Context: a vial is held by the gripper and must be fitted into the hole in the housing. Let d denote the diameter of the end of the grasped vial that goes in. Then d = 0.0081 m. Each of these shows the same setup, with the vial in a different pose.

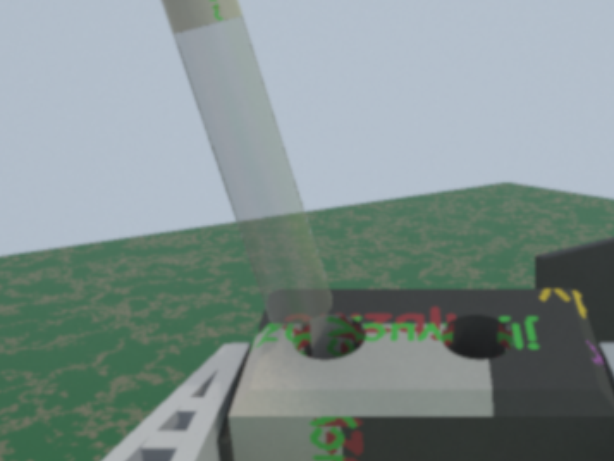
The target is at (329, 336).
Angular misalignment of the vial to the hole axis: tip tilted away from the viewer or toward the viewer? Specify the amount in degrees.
Toward, 11.7°
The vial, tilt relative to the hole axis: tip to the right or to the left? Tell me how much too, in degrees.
Right, 13.0°
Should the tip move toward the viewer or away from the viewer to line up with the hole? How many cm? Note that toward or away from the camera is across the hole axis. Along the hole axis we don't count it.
Away, 0.07 cm
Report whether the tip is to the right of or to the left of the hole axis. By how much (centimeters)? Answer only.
Left, 0.31 cm
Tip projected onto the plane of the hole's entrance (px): (305, 342)

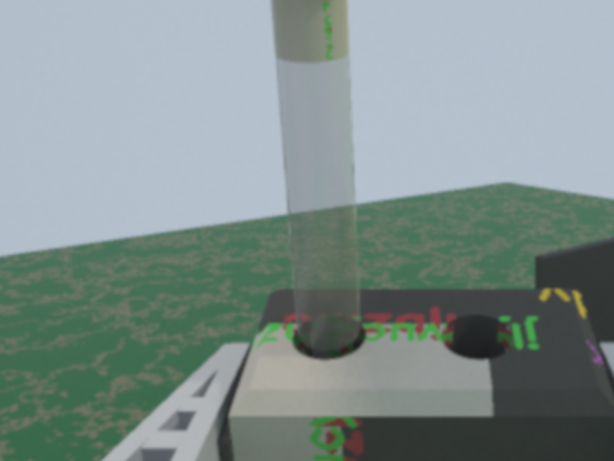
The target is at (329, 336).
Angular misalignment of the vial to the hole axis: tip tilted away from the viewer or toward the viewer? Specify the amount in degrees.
0.0°
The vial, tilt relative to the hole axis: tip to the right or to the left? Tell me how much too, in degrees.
0.0°
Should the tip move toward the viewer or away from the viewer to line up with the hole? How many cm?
0.00 cm
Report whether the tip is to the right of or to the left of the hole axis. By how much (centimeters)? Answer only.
0.00 cm
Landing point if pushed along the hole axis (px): (329, 336)

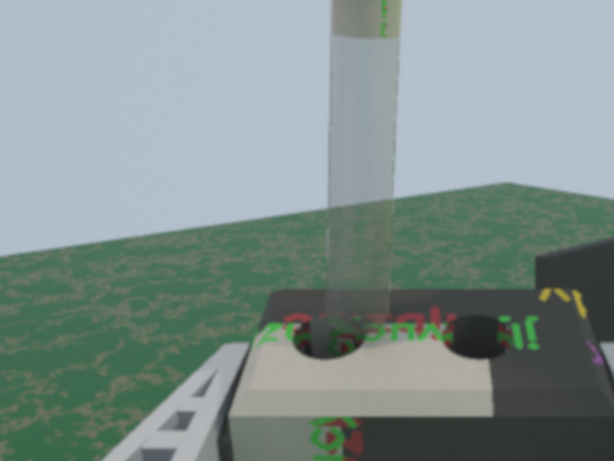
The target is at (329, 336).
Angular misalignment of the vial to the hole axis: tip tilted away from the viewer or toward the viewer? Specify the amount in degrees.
Toward, 6.1°
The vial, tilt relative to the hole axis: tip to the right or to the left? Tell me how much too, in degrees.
Left, 3.8°
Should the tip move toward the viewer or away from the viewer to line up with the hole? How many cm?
Toward, 0.09 cm
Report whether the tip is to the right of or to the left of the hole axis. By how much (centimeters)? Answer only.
Right, 0.36 cm
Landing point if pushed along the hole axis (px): (357, 330)

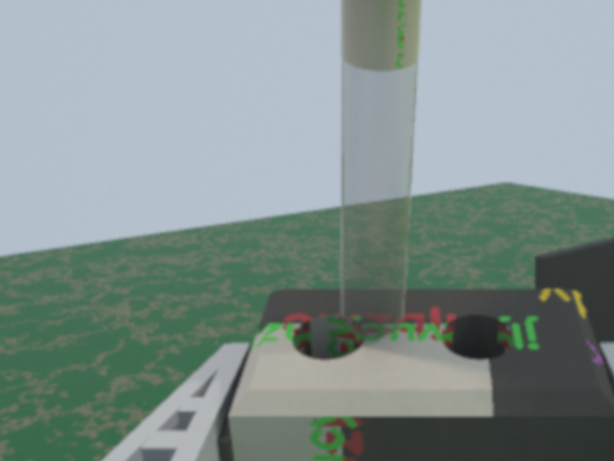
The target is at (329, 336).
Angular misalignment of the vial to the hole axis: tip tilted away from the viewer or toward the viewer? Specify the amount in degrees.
Away, 8.5°
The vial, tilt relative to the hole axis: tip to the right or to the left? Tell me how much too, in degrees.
Left, 2.2°
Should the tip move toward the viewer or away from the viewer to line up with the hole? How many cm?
Toward, 0.09 cm
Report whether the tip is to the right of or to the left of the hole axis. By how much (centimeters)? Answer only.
Right, 0.57 cm
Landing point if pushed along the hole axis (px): (373, 329)

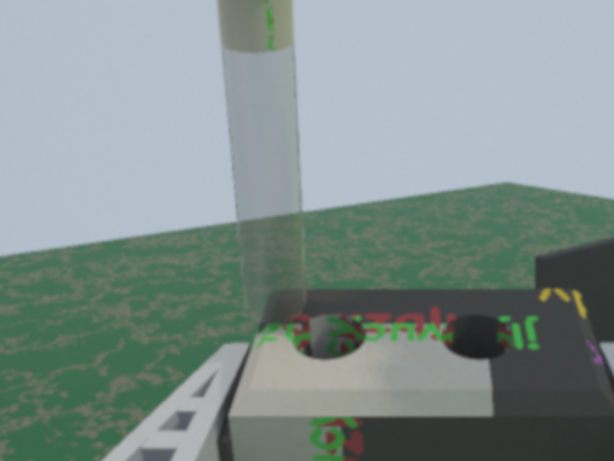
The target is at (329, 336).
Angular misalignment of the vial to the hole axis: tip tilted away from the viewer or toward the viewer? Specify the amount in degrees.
Away, 4.1°
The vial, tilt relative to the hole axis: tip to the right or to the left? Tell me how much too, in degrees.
Left, 1.1°
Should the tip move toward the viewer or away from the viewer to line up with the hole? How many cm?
Toward, 0.59 cm
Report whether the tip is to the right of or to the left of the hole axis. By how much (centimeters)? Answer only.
Left, 0.66 cm
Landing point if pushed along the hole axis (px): (277, 315)

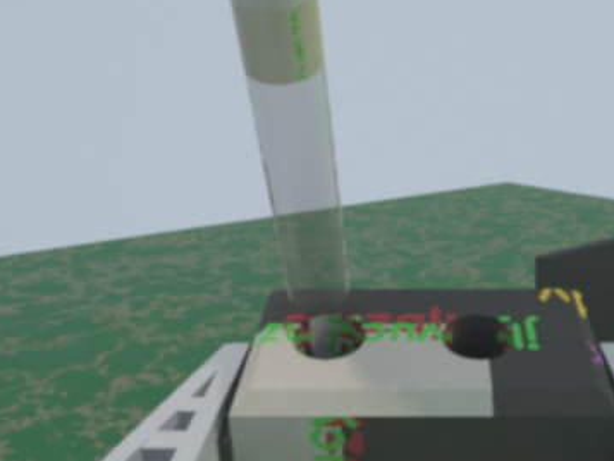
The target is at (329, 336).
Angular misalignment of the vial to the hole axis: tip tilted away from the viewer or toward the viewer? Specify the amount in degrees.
Away, 18.9°
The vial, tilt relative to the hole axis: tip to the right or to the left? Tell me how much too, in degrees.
Right, 3.0°
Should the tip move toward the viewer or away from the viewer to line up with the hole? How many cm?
Toward, 0.49 cm
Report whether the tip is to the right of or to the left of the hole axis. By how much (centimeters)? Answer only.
Left, 0.10 cm
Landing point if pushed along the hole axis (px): (320, 315)

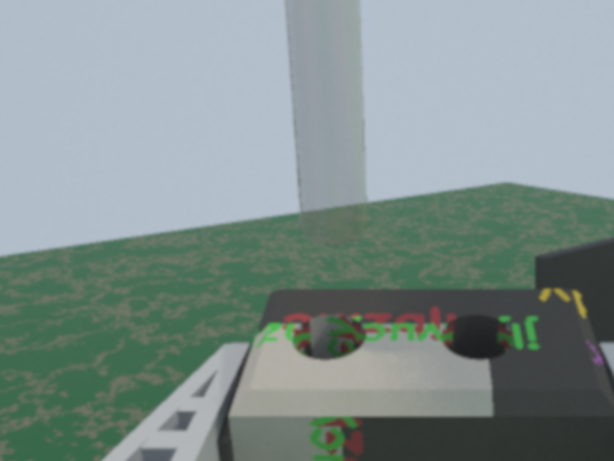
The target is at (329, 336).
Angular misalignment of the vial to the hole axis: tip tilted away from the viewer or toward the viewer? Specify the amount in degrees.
Toward, 0.2°
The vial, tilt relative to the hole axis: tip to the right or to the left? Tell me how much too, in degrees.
0.0°
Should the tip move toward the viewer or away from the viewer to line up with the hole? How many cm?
Toward, 0.03 cm
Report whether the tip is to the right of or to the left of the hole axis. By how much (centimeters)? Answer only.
Right, 0.14 cm
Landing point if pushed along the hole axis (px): (340, 333)

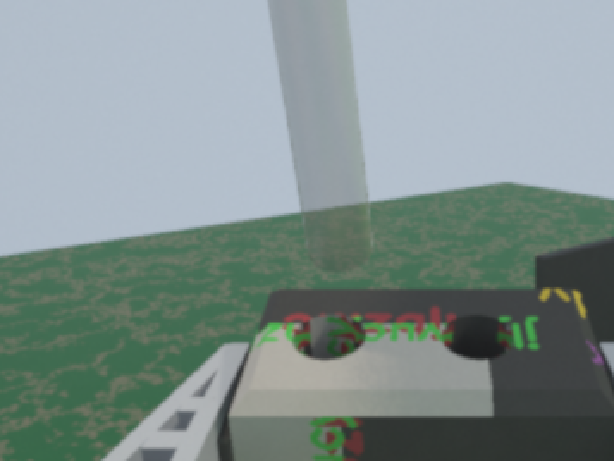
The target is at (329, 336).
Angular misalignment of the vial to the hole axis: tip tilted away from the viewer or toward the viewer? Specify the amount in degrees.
Away, 5.2°
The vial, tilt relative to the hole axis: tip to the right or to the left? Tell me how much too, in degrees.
Right, 4.0°
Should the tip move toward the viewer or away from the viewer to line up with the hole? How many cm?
Toward, 0.06 cm
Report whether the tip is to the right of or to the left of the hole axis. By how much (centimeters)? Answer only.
Right, 0.21 cm
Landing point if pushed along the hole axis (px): (345, 332)
